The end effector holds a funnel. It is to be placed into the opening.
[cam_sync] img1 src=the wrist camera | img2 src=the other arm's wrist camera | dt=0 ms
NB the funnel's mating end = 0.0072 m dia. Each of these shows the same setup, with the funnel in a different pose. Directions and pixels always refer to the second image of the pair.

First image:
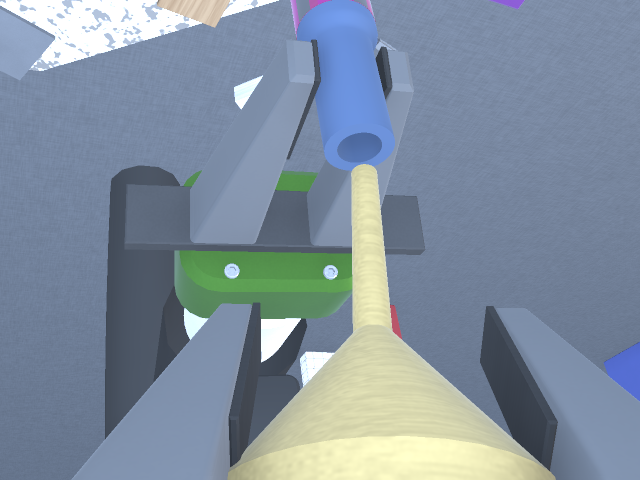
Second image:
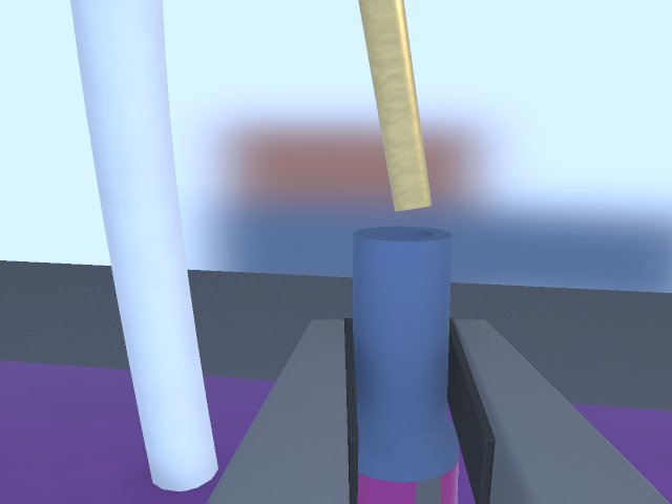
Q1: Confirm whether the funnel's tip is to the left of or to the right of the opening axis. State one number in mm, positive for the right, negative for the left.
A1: 1.7
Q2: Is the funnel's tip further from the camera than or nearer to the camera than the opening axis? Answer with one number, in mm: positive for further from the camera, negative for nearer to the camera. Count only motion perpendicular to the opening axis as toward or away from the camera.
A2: -3.3

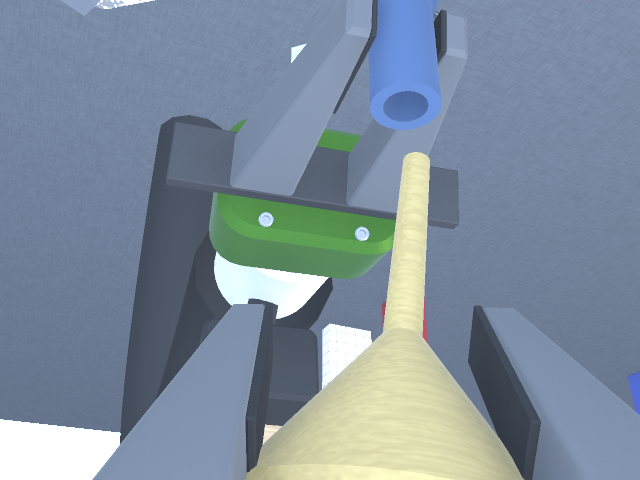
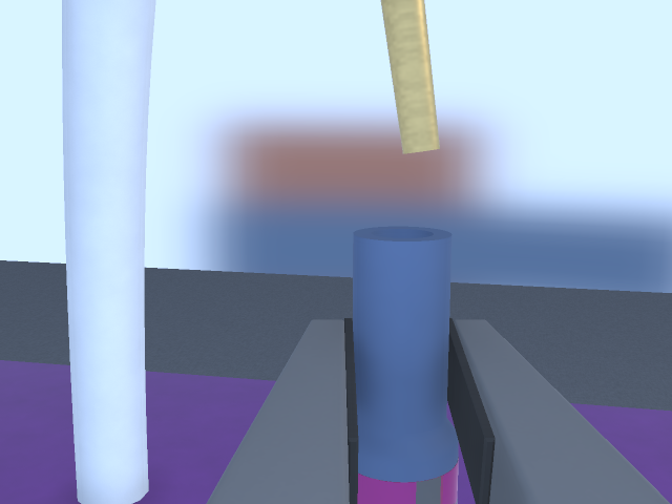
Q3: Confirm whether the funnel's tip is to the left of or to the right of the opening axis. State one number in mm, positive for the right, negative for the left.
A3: 2.8
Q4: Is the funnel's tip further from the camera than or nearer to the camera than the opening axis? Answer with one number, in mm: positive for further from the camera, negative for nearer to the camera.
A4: -1.7

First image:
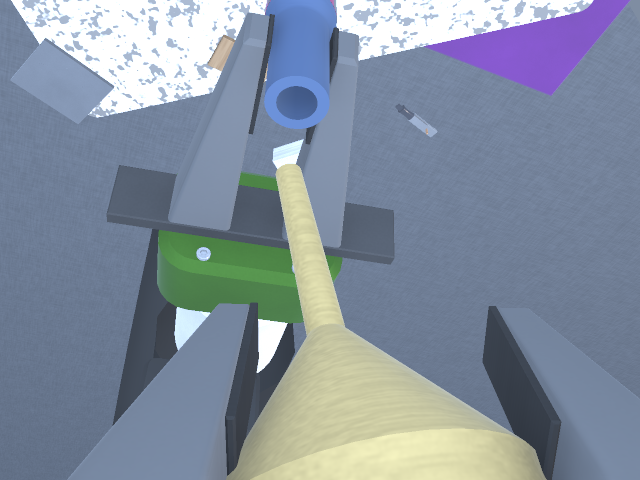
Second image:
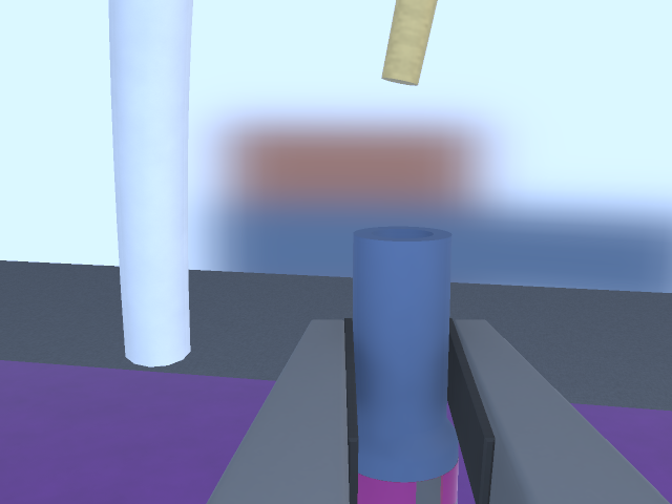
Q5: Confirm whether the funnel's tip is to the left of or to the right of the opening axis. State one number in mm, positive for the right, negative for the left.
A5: -0.8
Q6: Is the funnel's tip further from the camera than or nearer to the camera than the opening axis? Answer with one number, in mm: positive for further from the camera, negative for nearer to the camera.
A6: -1.3
